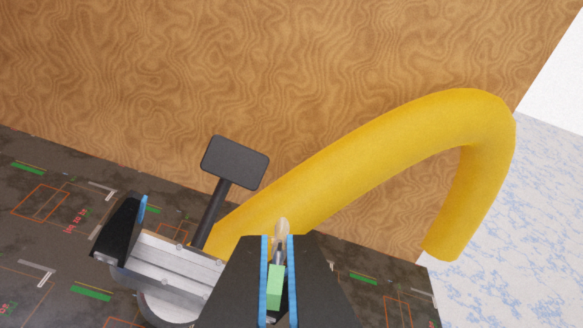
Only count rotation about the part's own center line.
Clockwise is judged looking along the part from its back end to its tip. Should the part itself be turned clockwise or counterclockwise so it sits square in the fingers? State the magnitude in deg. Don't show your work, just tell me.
counterclockwise, 6 degrees
